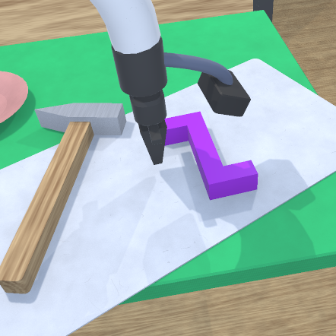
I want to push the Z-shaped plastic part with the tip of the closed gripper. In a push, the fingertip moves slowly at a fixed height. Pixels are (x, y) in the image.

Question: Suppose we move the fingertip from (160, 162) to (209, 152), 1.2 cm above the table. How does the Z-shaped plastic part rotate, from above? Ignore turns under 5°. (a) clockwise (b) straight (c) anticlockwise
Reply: b
